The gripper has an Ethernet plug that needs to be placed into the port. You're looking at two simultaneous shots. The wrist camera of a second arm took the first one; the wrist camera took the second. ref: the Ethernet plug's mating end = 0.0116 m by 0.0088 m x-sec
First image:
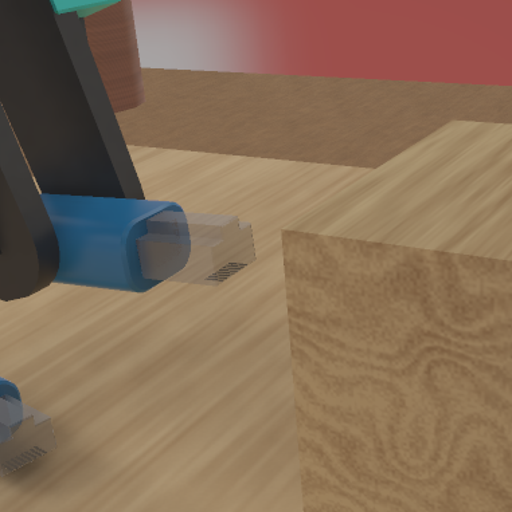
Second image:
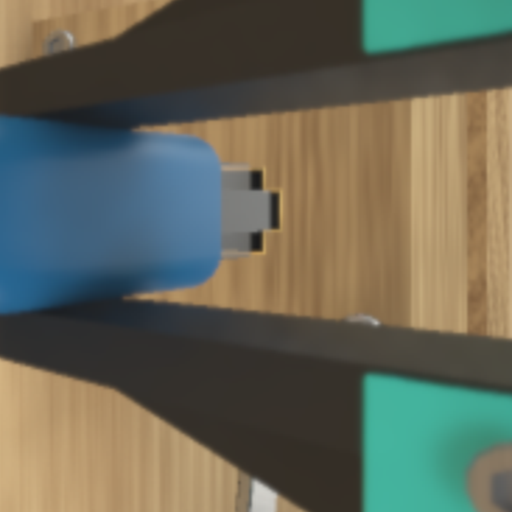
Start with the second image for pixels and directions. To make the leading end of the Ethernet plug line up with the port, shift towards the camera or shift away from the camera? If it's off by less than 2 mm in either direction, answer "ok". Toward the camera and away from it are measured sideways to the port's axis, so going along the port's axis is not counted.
Away

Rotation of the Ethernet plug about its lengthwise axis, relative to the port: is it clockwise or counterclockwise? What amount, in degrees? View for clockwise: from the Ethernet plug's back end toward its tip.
0°

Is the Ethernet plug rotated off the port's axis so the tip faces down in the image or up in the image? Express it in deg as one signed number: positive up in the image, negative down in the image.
1

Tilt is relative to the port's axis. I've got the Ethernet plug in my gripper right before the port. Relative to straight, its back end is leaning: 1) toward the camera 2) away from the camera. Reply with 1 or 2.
2

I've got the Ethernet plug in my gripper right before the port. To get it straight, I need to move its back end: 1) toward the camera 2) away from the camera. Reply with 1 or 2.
1
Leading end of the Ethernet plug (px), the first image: (235, 253)
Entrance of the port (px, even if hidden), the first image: (368, 312)
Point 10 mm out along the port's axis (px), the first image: (310, 302)
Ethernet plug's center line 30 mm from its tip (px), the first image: (91, 240)
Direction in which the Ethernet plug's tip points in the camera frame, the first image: [0.88, 0.11, -0.46]
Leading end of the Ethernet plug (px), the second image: (223, 210)
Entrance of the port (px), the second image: (236, 210)
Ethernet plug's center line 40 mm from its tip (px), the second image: (47, 213)
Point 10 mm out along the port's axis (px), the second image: (210, 210)
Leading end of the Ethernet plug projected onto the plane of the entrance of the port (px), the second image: (284, 210)
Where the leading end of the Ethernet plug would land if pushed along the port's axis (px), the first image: (366, 274)

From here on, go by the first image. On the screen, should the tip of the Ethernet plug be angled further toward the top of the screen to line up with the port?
No
